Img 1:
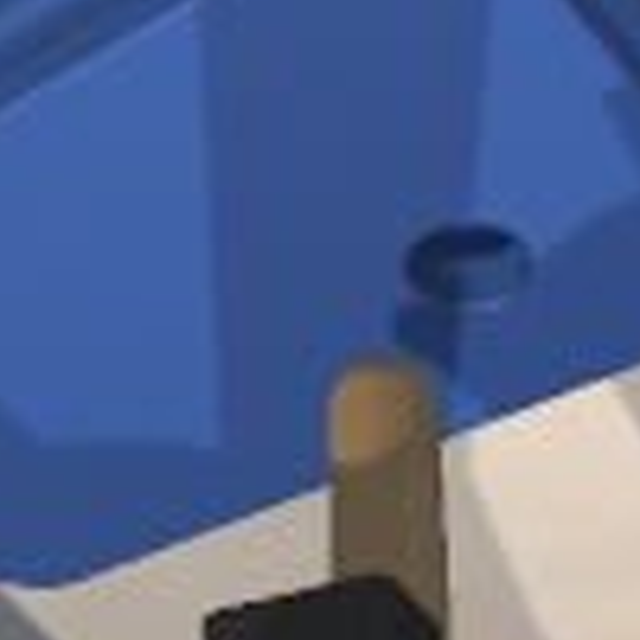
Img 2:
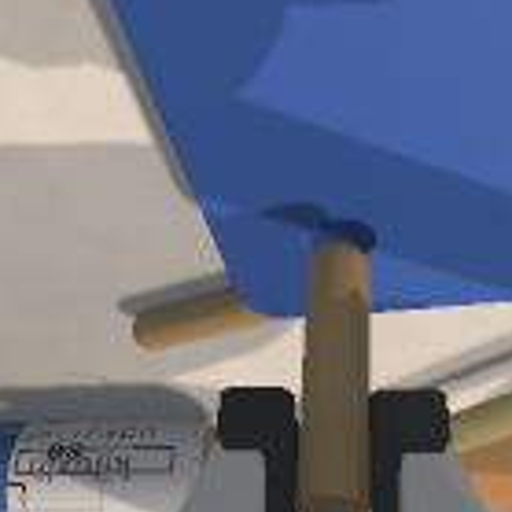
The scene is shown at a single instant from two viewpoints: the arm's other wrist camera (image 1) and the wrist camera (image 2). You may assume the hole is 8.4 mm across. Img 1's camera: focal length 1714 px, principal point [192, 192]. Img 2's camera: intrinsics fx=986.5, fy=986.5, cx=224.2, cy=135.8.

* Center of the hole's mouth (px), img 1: [467, 268]
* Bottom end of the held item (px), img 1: [383, 367]
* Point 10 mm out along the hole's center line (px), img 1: [474, 387]
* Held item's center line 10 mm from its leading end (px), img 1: [386, 496]
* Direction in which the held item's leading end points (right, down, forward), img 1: [0.05, -0.75, 0.66]
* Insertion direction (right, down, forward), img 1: [0.07, -0.73, 0.68]
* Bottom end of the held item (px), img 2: [339, 247]
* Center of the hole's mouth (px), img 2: [342, 240]
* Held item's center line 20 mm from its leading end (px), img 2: [335, 402]
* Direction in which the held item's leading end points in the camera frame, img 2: [0.10, -0.73, 0.68]
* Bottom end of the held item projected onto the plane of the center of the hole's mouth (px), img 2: [338, 207]
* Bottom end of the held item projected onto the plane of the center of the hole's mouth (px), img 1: [382, 298]

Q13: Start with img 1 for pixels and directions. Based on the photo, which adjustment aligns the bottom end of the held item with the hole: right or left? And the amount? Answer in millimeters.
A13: 6 mm right

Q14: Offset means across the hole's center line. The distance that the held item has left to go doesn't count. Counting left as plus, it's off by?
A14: 6 mm

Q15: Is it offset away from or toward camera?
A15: Away

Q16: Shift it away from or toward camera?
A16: Toward

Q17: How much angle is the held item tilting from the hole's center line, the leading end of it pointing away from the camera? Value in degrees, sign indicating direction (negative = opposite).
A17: -2

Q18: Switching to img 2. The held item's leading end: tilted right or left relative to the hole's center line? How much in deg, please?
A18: 2° right
